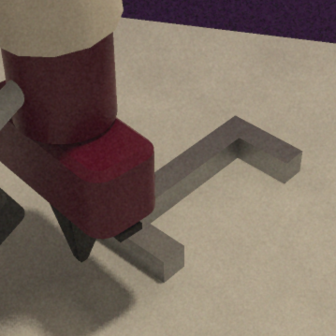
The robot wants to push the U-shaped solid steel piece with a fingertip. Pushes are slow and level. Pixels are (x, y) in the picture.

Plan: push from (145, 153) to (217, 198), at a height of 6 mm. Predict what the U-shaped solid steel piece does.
It slides, and turns clockwise by about 20° (seen from above).
